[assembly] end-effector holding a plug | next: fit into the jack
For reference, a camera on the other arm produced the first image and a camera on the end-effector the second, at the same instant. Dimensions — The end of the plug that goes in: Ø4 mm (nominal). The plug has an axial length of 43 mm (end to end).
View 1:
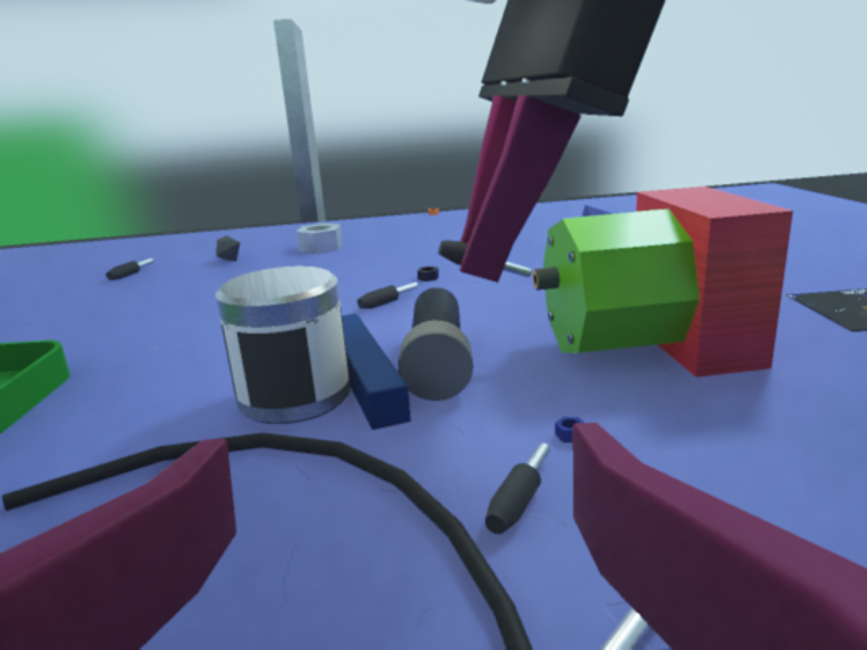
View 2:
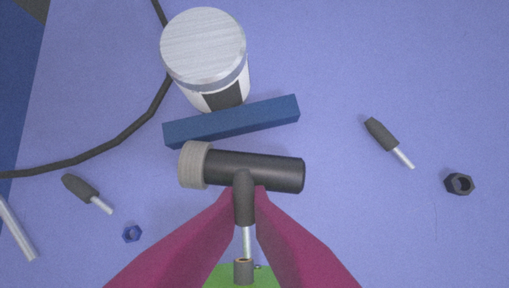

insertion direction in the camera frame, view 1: [0.99, -0.10, 0.09]
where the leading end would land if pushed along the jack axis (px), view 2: (247, 260)
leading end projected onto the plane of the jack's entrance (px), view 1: (534, 273)
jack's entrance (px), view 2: (243, 259)
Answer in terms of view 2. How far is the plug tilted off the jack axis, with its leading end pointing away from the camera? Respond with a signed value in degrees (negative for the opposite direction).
22
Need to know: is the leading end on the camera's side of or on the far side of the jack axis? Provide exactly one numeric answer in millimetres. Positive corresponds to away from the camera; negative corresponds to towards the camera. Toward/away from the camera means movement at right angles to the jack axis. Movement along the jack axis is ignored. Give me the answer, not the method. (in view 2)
-2
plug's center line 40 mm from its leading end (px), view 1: (446, 248)
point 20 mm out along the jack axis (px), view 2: (243, 216)
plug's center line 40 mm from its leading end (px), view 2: (242, 175)
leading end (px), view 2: (247, 256)
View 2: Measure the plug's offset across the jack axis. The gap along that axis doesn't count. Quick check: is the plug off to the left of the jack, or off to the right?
It's off to the right.
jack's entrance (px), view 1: (535, 279)
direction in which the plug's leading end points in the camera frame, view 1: [0.94, 0.25, 0.23]
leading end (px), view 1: (530, 273)
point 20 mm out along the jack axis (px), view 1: (491, 283)
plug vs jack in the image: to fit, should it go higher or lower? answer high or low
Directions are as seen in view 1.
low
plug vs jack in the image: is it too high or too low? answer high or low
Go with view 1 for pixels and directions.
high
